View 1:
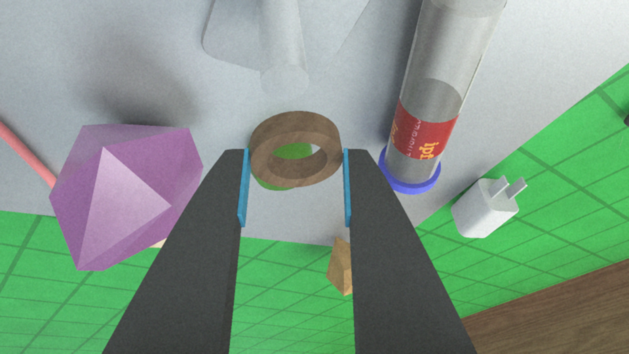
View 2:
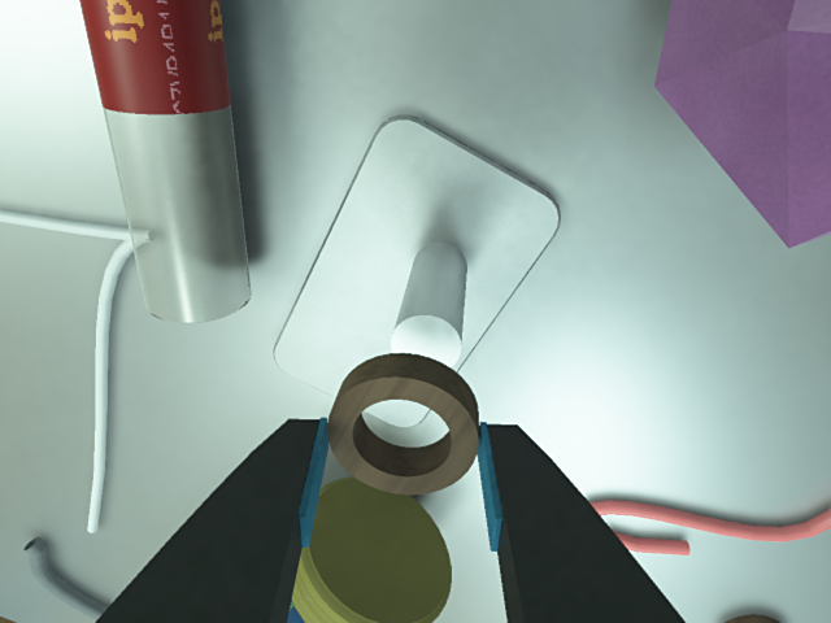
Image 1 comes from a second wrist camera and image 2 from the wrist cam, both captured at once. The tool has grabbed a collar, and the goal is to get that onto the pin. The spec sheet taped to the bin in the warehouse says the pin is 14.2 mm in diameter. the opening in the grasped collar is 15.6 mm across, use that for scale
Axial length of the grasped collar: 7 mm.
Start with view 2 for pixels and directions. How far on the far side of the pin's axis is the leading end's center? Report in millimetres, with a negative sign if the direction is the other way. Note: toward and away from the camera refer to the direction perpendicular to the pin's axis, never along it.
-0.5
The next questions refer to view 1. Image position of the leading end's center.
(295, 141)
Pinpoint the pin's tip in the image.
(284, 82)
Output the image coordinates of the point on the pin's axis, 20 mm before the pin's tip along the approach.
(290, 135)
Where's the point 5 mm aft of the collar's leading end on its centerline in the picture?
(296, 156)
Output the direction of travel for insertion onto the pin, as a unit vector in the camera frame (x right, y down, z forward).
[-0.11, -0.82, 0.56]
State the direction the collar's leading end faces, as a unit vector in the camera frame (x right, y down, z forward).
[-0.11, -0.82, 0.56]
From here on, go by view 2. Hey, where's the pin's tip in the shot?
(425, 345)
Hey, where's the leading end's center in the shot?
(407, 411)
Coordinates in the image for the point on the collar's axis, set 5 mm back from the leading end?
(403, 431)
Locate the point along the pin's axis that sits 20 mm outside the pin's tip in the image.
(414, 408)
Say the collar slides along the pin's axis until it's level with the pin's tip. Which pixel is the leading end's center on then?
(420, 342)
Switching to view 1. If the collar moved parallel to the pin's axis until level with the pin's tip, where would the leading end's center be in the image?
(288, 84)
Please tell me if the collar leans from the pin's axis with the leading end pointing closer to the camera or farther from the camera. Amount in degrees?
0°
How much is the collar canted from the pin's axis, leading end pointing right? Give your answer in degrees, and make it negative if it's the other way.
0
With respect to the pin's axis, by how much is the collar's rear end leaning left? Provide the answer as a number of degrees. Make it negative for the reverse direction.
0
